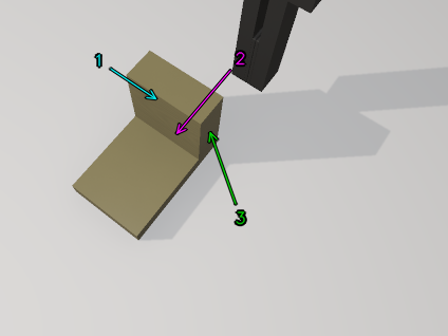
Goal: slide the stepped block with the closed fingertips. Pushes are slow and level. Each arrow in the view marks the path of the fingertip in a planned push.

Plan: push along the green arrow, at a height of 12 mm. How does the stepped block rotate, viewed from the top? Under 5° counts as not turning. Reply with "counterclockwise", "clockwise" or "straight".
counterclockwise

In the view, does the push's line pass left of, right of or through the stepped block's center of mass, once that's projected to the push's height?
Right of it

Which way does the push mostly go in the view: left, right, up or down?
up
